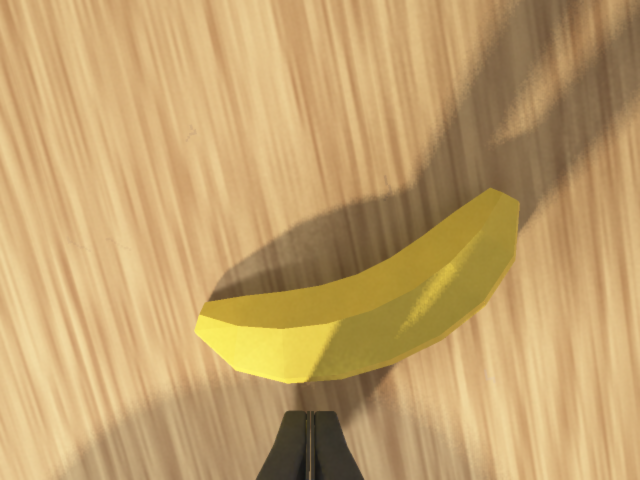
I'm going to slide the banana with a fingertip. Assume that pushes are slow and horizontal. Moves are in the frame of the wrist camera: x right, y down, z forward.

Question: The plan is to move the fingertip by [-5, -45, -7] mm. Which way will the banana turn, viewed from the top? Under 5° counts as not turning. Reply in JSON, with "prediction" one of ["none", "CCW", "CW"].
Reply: {"prediction": "CW"}
